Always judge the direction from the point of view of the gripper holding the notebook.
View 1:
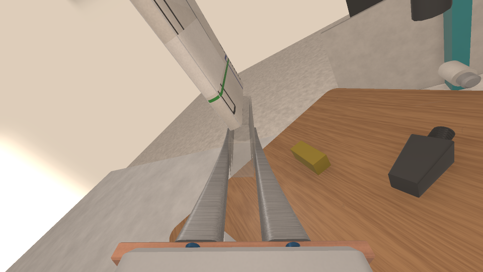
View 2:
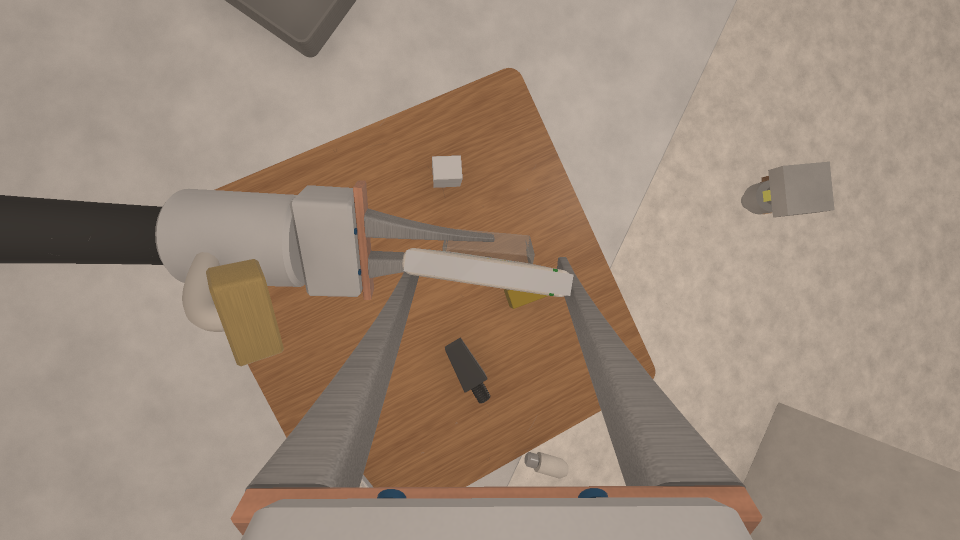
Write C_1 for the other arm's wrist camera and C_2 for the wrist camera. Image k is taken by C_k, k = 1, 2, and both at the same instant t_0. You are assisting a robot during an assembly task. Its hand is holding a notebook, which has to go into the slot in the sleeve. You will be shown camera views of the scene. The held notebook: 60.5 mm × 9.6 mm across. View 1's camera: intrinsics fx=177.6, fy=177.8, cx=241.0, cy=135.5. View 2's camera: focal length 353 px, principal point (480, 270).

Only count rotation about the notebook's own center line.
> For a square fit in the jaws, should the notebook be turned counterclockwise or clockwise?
Counterclockwise
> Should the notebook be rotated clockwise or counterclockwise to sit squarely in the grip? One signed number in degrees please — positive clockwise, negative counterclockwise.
-10
